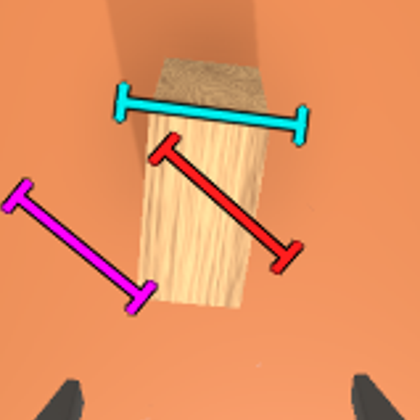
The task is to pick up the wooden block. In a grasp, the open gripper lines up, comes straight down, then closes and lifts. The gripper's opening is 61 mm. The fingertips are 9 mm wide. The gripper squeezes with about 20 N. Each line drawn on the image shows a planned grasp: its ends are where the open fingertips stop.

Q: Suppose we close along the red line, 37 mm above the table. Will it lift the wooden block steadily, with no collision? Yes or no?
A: No
